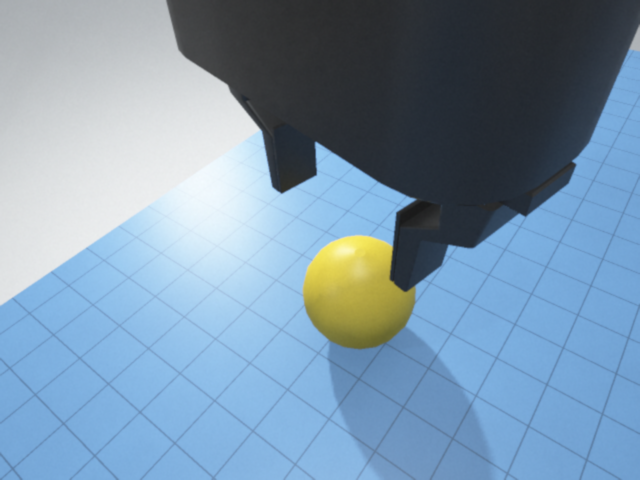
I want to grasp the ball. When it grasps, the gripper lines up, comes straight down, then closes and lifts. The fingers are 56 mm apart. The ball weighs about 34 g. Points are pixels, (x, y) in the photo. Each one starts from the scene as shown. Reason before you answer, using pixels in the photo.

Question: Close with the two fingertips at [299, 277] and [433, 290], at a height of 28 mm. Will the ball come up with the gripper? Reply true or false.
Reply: Way in: clear.
The fingers overlap it by 19 mm from their tips.
Width at the pads: 45 mm
Once gripped, the pads press on it about 10° from head-on.
Weight: about 34 g
Center of mass: [358, 291], 1 mm horizontally from the middle of where it's gripped
The pads can hold that.
Answer: true

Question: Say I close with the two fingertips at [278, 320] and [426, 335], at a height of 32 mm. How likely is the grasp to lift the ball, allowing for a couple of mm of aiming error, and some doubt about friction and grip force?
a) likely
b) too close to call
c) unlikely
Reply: Way in: clear.
The fingers overlap it by 9 mm from their tips.
They meet a corner or a slope.
That's too steep for friction to hold.
Answer: c

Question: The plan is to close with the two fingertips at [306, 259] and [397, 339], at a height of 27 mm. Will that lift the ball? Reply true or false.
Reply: Way in: clear.
The fingers overlap it by 21 mm from their tips.
Width at the pads: 46 mm
Once gripped, the pads press on it about 10° from head-on.
Weight: about 34 g
Center of mass: [358, 291], 7 mm horizontally from the middle of where it's gripped
The pads can hold that.
Answer: true

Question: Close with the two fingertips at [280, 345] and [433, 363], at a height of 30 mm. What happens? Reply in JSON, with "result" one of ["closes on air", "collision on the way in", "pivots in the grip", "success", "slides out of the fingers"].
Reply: Way in: clear.
Between the pads: nothing. They close 3 mm to the side of it.
Answer: {"result": "closes on air"}

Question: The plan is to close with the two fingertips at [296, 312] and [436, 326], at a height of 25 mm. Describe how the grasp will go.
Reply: Way in: clear.
The fingers overlap it by 21 mm from their tips.
Width at the pads: 44 mm
Once gripped, the pads press on it about 20° from head-on.
Weight: about 34 g
Center of mass: [358, 291], 15 mm horizontally from the middle of where it's gripped
The pads can hold that.
Answer: It's held firmly, and lifts cleanly.
